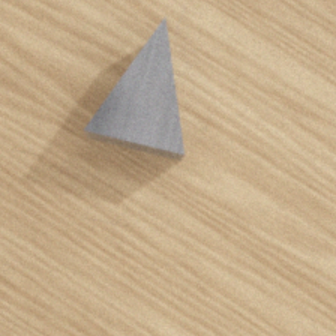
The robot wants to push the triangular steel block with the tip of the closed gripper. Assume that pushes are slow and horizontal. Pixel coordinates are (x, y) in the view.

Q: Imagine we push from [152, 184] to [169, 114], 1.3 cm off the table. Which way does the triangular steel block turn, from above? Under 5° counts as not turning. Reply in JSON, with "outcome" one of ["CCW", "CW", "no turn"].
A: {"outcome": "CCW"}
